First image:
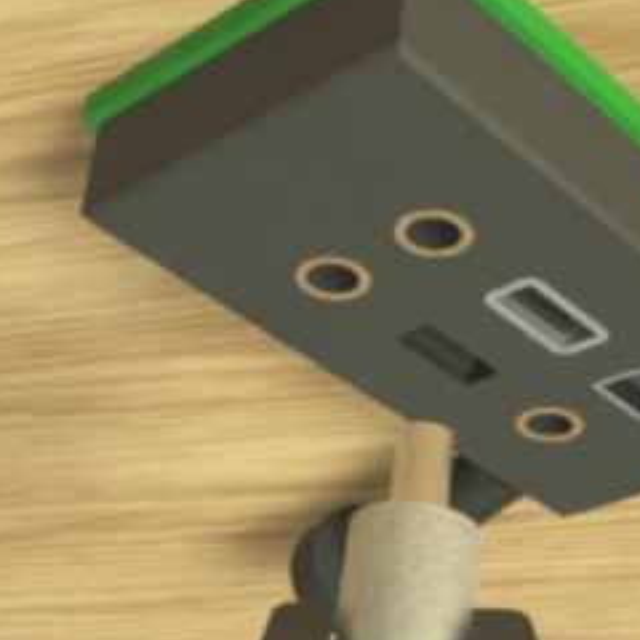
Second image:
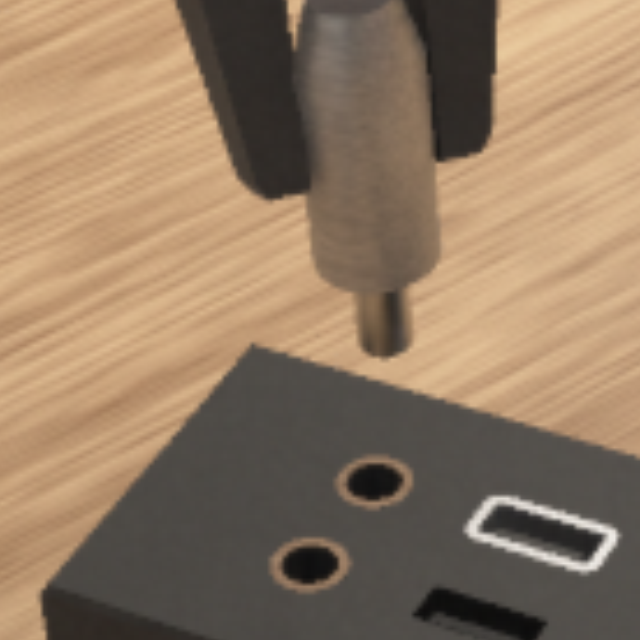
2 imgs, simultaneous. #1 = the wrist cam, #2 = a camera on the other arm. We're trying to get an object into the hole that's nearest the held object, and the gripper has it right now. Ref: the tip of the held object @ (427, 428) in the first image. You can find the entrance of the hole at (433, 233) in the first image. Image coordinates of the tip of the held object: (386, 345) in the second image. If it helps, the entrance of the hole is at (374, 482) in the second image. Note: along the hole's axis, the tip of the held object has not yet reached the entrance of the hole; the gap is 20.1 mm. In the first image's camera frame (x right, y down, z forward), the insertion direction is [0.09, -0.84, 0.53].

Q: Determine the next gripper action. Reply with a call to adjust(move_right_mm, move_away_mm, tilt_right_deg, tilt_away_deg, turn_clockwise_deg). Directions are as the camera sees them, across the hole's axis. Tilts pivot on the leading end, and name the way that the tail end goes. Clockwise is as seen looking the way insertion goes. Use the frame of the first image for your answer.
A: adjust(-0.6, -4.3, 2, 0, 0)
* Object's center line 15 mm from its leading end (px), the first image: (410, 569)
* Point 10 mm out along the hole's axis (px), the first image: (428, 316)
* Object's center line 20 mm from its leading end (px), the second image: (368, 172)
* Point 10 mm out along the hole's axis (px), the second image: (370, 404)
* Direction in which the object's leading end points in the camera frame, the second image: [0.10, 0.63, 0.77]
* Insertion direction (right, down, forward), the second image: [0.06, 0.64, 0.77]
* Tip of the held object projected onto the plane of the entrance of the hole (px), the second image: (395, 505)
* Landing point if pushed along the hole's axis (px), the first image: (438, 258)

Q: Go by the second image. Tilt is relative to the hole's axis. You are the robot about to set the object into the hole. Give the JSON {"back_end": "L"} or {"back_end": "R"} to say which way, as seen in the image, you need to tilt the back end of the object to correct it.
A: {"back_end": "R"}
